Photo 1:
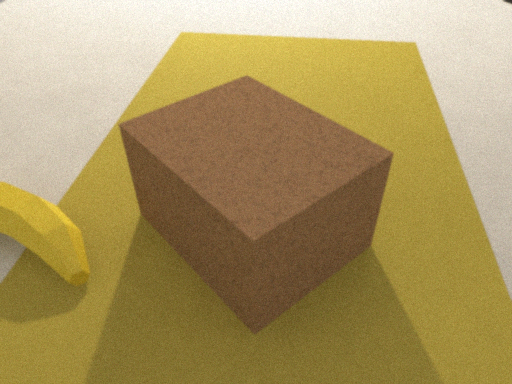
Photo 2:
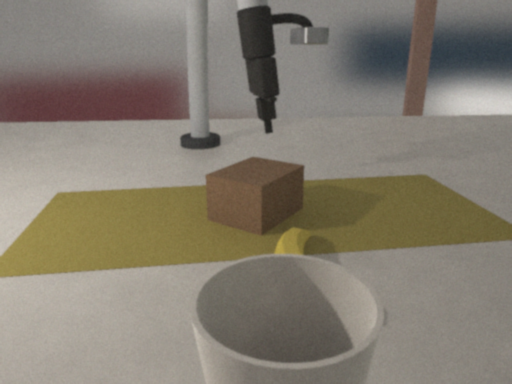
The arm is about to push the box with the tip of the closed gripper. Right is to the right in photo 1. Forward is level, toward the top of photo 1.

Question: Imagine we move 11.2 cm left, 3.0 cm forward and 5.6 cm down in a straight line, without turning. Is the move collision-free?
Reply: No.
